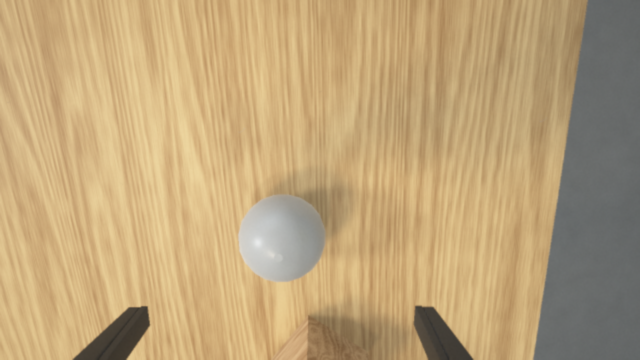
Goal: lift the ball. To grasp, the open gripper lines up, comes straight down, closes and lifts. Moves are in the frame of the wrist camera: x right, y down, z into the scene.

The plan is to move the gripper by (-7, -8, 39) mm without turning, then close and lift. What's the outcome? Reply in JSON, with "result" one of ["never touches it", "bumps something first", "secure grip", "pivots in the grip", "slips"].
{"result": "never touches it"}

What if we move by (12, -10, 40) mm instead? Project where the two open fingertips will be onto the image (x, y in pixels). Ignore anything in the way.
(221, 256) and (416, 257)

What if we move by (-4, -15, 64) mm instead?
(203, 236) and (371, 236)
